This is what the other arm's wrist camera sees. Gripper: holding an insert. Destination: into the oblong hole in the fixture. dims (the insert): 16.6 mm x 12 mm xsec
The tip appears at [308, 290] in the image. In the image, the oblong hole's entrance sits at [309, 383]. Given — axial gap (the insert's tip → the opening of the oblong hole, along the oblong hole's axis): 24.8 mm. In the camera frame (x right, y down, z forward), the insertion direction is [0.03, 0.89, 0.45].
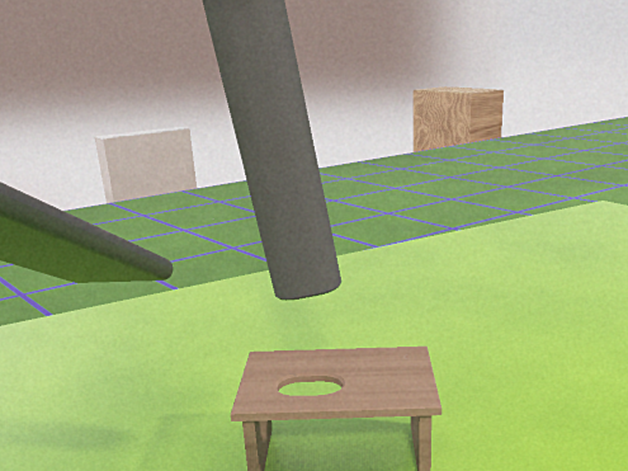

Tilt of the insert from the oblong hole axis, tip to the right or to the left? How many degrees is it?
9° right

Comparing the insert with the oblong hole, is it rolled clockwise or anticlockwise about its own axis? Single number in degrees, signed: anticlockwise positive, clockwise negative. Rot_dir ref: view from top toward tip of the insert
0

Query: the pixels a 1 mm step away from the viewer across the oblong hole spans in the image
1.7

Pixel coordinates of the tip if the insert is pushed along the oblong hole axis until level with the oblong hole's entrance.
[314, 383]

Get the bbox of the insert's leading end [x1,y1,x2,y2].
[278, 281, 339, 300]

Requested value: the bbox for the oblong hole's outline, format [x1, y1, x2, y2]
[277, 373, 342, 394]

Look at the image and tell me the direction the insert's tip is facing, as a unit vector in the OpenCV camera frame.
[0.19, 0.88, 0.43]
